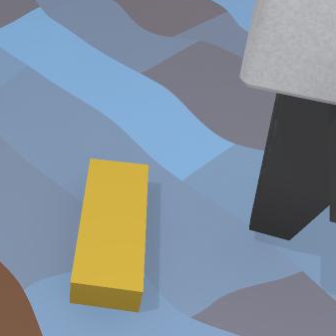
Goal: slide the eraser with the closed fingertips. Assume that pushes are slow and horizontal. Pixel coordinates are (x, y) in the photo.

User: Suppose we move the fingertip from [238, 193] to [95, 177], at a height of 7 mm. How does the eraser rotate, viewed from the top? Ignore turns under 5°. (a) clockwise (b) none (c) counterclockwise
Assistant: c
